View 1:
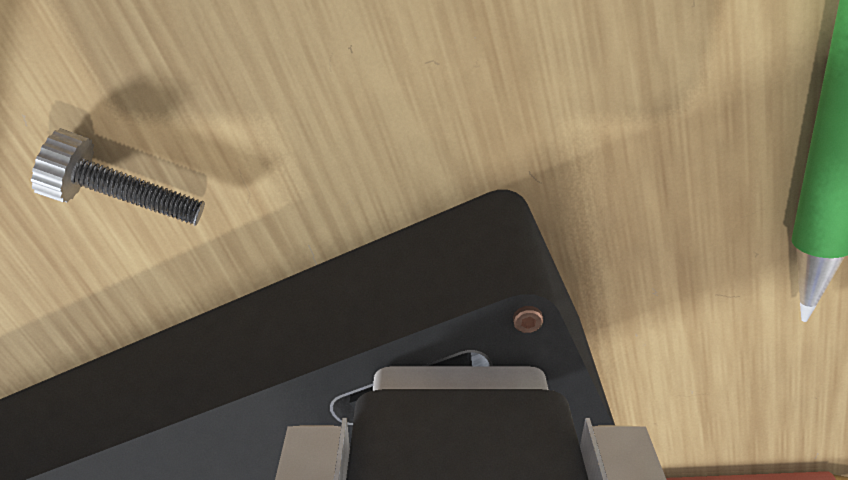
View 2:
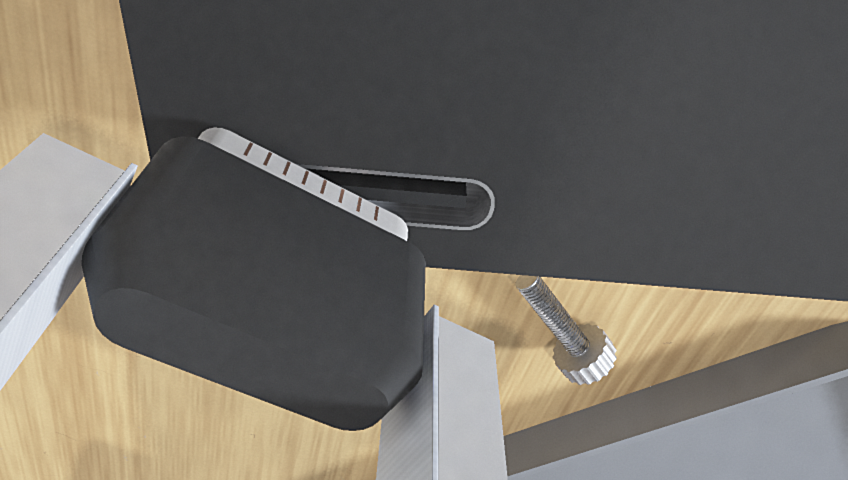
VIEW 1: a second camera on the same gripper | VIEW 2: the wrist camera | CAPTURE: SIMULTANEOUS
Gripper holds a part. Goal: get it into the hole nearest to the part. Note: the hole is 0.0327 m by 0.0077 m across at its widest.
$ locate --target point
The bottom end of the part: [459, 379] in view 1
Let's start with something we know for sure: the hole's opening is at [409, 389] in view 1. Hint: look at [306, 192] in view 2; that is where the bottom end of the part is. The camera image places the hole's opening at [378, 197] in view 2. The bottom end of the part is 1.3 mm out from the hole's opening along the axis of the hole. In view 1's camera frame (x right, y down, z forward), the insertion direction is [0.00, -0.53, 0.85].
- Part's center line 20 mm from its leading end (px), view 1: [465, 470]
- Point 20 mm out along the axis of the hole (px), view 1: [407, 478]
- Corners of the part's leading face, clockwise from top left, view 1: [373, 365], [546, 365], [542, 392], [375, 392]
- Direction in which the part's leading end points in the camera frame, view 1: [0.00, -0.53, 0.85]
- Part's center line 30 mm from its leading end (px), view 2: [255, 345]
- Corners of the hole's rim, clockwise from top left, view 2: [264, 164], [493, 184], [485, 228], [267, 210]
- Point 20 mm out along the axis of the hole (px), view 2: [364, 287]
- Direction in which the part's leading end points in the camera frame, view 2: [0.02, -0.59, 0.81]
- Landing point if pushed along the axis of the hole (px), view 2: [308, 187]
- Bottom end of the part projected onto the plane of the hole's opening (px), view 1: [459, 374]

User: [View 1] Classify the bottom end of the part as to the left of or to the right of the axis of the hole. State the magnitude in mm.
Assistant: Right, 9.5 mm

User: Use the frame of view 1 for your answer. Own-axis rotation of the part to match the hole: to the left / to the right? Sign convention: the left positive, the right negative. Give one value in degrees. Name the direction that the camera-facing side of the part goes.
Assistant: 26

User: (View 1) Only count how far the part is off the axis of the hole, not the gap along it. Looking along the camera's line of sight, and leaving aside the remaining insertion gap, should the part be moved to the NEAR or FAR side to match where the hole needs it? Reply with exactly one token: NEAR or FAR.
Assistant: FAR

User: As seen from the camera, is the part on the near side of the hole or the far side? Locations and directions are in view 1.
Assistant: near

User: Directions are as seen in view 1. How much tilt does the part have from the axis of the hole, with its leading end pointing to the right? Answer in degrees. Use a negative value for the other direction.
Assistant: 0
